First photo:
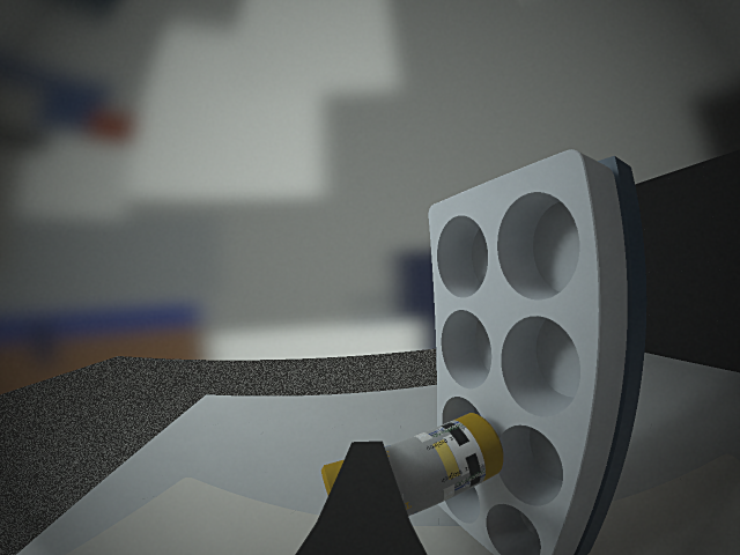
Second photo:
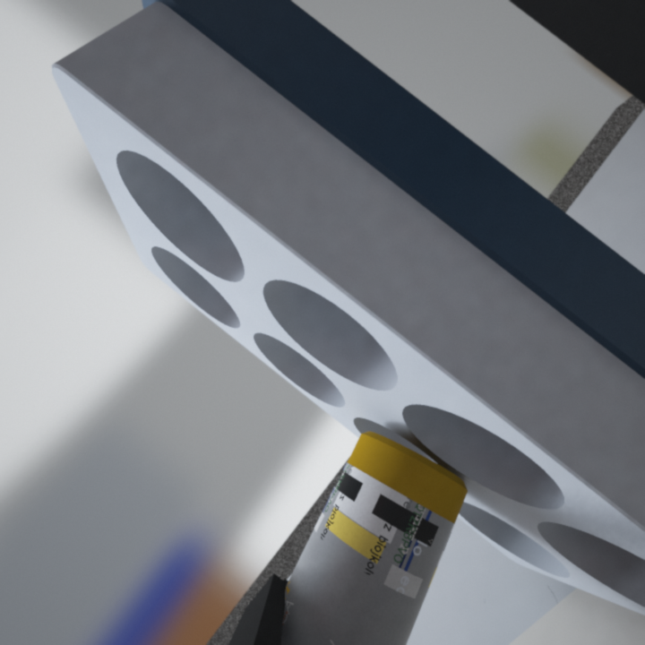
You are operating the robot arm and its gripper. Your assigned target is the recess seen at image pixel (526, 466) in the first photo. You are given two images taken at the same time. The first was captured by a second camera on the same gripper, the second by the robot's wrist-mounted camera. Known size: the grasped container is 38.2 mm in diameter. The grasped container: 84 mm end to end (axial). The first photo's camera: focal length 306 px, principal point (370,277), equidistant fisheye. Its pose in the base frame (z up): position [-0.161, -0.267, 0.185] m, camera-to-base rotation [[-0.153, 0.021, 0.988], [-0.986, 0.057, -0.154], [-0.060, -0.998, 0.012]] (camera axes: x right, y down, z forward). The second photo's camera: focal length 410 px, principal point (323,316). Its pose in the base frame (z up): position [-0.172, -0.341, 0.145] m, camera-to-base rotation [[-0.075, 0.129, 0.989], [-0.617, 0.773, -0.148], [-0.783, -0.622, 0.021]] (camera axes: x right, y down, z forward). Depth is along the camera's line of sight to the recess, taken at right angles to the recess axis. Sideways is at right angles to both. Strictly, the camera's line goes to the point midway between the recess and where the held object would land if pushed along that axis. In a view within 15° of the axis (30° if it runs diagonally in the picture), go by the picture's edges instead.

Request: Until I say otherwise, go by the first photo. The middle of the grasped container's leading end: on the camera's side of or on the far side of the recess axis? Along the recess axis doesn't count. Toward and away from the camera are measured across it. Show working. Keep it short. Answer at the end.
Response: The first photo: leading end at (484,442), recess at (526,466)
The second photo: leading end at (414,456), recess at (474,456)
Let g be the gap along the axis, d the offset away from the first photo's camera, and s the offset downward in the first photo
s ≈ -22.5 mm
In the first photo it looks 12.8 mm out along the axis: 0.76 g + 0.65 d + 0.06 s = 12.8
In the second photo it looks 10.3 mm out along the axis: 0.95 g + 0.28 d - 0.09 s = 10.3
Solving: g = 3.5 mm, d = 17.7 mm
Final answer: far side
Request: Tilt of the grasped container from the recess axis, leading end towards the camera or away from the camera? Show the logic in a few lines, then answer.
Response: Leading end at (484,442)
30 mm back along its center line: (435,465)
If it were straight, that would be at (438,461)
The difference has a component of 5.2 px away from the camera
At about 0.93 px/mm, that's 5.2 / 0.93 = 5.6 mm
Its tail end leans asin(5.6 / 30) = 11° that way, so its leading end points towards the camera
Final answer: towards
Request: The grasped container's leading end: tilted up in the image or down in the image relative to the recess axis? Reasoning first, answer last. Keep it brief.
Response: Leading end at (484,442)
30 mm back along its center line: (435,465)
If it were straight, that would be at (438,461)
The difference has a component of 2.1 px down in the image
At about 1.89 px/mm, that's 2.1 / 1.89 = 1.1 mm
Its tail end leans asin(1.1 / 30) = 2° that way, so its leading end points up in the image
Final answer: up
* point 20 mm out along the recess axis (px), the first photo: (496,484)
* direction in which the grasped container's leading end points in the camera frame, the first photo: [0.94, -0.21, 0.26]
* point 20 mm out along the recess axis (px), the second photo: (439,522)
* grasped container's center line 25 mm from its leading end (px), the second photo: (381,528)
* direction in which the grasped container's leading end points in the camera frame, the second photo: [0.47, -0.84, 0.26]
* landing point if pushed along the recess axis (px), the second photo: (419,447)
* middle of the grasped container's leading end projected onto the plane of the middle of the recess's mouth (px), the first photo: (489,440)
